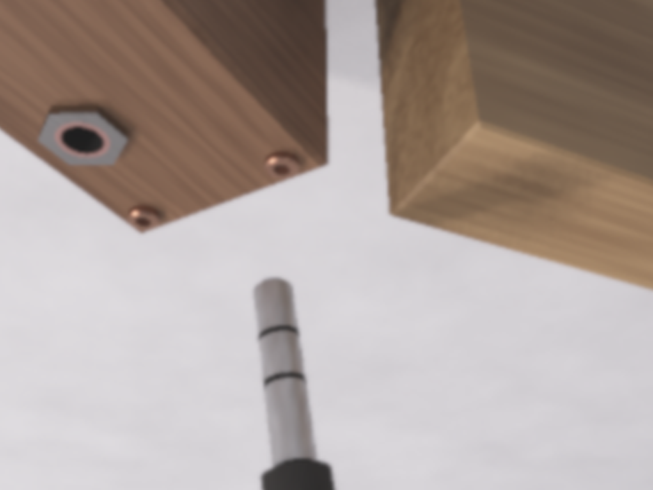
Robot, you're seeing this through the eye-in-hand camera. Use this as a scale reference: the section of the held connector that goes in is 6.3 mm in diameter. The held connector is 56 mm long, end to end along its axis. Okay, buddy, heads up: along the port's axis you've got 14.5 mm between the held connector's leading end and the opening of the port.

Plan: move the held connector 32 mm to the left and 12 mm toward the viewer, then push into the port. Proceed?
No. Tilt the held connector's rear end 8° to the left, pivoting on its tip. Then make that move, and guide it straight in.
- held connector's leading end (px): [272, 284]
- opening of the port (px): [82, 140]
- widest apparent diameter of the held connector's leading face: 28 px
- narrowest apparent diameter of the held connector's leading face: 14 px
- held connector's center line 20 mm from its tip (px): [287, 403]
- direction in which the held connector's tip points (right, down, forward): [-0.13, -0.78, 0.61]
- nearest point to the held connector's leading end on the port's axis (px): [65, 218]
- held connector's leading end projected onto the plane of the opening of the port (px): [274, 209]
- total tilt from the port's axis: 8°
